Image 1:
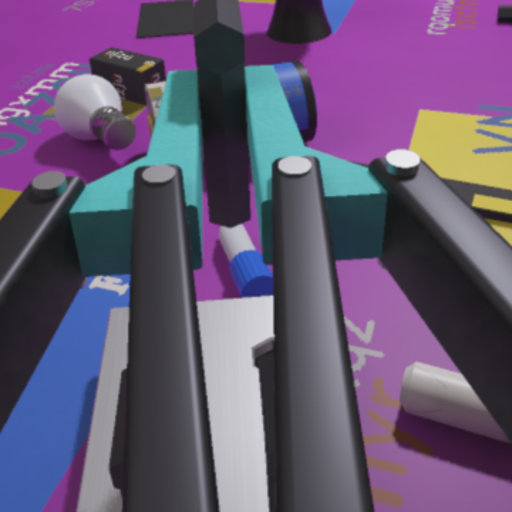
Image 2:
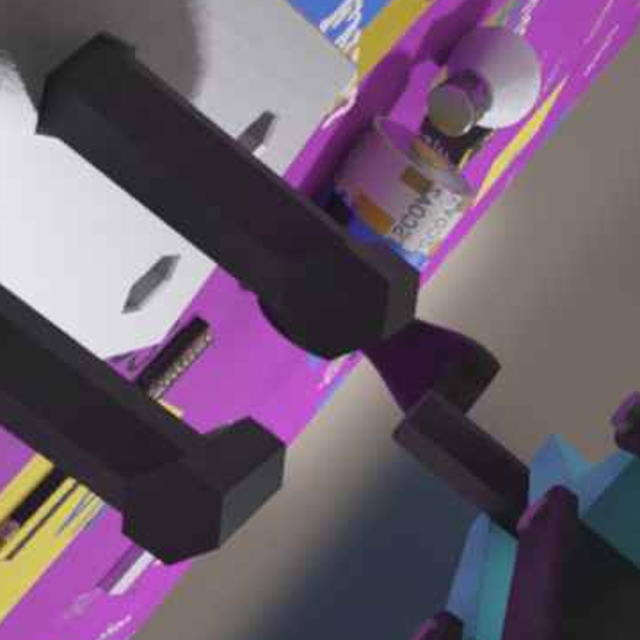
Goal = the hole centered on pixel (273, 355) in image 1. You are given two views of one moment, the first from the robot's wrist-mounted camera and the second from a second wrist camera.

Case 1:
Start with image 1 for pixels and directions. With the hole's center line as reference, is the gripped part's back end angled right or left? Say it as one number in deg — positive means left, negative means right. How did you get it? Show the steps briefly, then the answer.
Tip at (229, 216)
30 mm back along its center line: (222, 86)
If it were straight, that would be at (219, 87)
The difference has a component of 2.9 px right
At about 5.35 px/mm, that's 2.9 / 5.35 = 0.5 mm
Its back end leans asin(0.5 / 30) = 1° that way, so its tip points left
Answer: -1
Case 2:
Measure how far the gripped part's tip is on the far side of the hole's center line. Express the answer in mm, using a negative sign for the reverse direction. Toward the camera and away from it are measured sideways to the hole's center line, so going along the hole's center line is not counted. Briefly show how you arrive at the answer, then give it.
Image 1: tip at (229, 216), hole at (273, 355)
Image 2: tip at (409, 411), hole at (151, 284)
Let g be the gap along the axis, d the offset away from image 1's camera, and s the offset to the right in image 1
s ≈ -7.7 mm
In image 1 it looks 28.3 mm out along the axis: 0.67 g + 0.74 d + 0.03 s = 28.3
In image 2 it looks 37.2 mm out along the axis: 0.96 g + 0.28 d + 0.09 s = 37.2
Solving: g = 38.4 mm, d = 3.8 mm
Answer: 3.8
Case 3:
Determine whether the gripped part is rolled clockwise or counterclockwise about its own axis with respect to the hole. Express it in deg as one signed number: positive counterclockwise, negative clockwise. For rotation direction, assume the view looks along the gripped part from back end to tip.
0
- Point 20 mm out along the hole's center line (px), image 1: (270, 291)
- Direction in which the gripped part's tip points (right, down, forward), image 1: [0.04, 0.85, 0.52]
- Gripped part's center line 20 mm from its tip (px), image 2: (513, 495)
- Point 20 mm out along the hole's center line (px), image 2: (269, 375)
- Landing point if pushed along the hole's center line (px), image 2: (194, 240)
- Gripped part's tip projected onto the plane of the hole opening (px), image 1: (240, 345)
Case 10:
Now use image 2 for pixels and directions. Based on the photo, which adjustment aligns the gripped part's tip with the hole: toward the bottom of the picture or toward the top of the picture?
Down
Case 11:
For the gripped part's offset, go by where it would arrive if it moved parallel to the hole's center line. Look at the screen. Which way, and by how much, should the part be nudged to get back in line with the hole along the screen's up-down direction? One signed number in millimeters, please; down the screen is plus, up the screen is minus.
+8.4 mm
